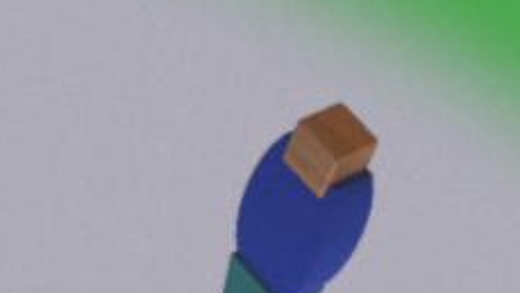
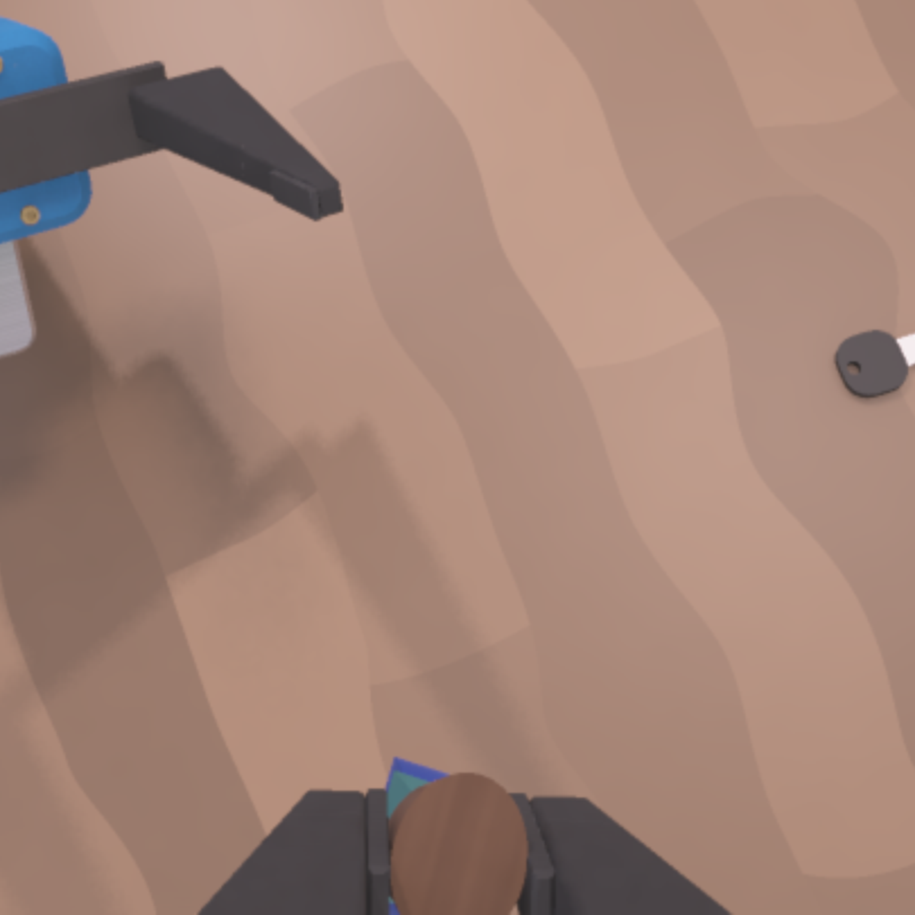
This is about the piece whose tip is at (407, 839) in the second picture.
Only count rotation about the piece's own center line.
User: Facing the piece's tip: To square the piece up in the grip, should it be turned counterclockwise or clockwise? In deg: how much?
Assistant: clockwise, 16°
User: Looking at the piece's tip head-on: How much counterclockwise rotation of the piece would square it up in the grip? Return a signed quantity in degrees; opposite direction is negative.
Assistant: -16
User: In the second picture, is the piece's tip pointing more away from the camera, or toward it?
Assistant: away
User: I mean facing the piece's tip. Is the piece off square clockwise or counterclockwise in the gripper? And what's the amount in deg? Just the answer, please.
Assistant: counterclockwise, 16°
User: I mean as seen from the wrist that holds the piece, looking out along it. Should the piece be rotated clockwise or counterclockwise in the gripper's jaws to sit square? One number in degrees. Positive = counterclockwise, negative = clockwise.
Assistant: 16
